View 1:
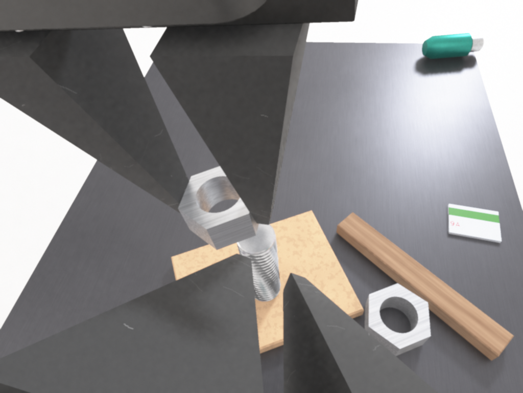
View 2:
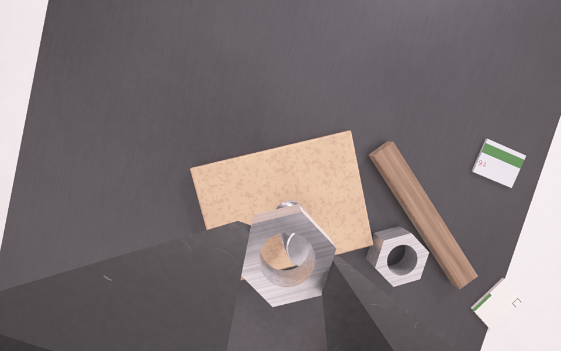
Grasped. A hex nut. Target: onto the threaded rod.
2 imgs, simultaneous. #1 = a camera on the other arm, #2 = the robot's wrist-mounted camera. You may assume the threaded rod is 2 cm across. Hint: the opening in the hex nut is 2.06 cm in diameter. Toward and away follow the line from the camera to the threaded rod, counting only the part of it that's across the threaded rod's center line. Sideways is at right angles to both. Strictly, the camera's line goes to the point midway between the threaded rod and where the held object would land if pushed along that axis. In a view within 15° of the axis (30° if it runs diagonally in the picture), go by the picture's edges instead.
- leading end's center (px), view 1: [227, 216]
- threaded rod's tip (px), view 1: [255, 235]
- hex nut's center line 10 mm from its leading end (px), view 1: [222, 203]
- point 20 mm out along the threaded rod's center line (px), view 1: [251, 212]
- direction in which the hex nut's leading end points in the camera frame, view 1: [0.16, 0.62, 0.77]
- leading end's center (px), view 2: [285, 246]
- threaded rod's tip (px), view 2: [307, 247]
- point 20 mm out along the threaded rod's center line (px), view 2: [316, 264]
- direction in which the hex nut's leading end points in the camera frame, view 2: [-0.03, -0.09, 1.00]
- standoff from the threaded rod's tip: 12.0 mm
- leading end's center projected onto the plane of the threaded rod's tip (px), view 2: [281, 237]
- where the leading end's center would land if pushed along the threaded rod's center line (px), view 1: [231, 229]
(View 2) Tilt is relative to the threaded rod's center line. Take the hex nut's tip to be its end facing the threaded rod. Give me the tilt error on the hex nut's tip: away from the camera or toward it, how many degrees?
Away from the camera, 4°
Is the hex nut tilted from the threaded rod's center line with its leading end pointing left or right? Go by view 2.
right
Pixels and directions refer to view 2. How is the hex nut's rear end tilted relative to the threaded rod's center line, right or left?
left
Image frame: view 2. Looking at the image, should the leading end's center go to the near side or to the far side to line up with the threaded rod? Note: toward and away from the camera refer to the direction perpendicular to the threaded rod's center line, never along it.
far side
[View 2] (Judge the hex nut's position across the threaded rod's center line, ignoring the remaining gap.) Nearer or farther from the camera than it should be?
nearer
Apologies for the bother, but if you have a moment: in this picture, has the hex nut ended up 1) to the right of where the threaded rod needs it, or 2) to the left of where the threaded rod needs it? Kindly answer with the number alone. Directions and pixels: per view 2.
2
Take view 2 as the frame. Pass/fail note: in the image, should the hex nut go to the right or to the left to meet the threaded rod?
To the right
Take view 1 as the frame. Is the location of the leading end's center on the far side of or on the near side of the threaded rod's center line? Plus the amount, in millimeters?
6.7 mm to the far side
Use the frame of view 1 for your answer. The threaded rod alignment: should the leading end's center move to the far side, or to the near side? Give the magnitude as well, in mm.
6.7 mm to the near side
